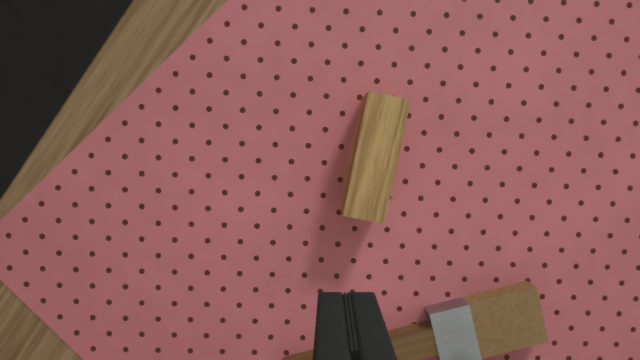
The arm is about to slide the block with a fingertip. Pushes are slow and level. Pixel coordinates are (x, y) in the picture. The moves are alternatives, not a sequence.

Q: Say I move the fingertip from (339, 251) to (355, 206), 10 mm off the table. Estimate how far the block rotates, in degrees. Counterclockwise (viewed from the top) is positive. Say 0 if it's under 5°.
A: 0

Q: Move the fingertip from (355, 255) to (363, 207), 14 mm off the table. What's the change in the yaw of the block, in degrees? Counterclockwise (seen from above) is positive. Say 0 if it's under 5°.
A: 0
